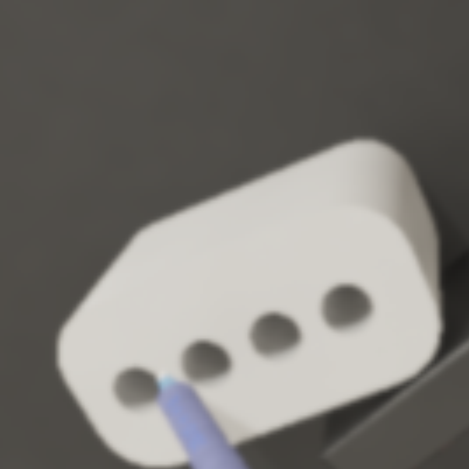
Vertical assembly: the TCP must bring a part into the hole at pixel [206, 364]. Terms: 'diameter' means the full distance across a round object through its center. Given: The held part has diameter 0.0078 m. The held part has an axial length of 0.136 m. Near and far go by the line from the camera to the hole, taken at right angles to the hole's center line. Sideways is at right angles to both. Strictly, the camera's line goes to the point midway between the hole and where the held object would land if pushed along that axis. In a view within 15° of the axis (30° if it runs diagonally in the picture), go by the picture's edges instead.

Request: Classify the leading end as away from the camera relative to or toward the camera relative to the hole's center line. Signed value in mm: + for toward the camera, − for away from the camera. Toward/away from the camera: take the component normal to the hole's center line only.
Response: -5.1
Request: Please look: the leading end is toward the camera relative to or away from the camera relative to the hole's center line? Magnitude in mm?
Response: Away, 5.1 mm
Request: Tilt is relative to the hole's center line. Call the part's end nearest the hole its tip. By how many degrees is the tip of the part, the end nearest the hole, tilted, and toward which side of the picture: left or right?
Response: 26° to the left
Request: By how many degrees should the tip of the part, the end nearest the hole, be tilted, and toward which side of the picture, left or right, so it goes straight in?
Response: 26° to the right
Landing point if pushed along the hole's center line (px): (164, 369)
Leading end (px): (162, 373)
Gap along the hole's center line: 2.3 mm
